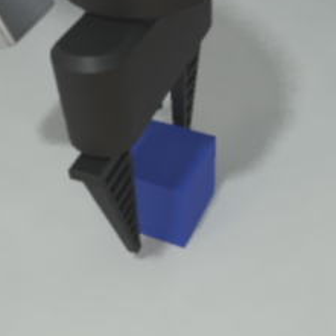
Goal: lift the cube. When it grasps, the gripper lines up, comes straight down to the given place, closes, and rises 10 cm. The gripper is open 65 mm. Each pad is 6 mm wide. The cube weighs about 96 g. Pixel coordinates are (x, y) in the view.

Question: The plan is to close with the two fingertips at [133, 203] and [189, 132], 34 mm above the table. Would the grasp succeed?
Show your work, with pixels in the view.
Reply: Way in: clear.
The fingers overlap it by 13 mm from their tips.
Width at the pads: 47 mm
Once gripped, the pads press on it about 5° from head-on.
Weight: about 96 g
Center of mass: [162, 181], 1 mm horizontally from the middle of where it's gripped
The pads can hold that.
Answer: Yes.
